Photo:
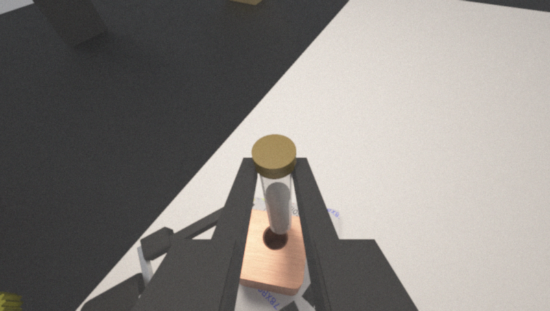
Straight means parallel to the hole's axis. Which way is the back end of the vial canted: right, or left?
It's canted left.
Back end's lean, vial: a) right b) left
b
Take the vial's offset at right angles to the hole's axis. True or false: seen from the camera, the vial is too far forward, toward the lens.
False
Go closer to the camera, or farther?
Closer.
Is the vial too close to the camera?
No.
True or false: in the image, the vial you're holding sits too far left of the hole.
False
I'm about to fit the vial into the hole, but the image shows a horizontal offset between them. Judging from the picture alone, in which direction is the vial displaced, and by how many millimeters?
Right, 5.8 mm.
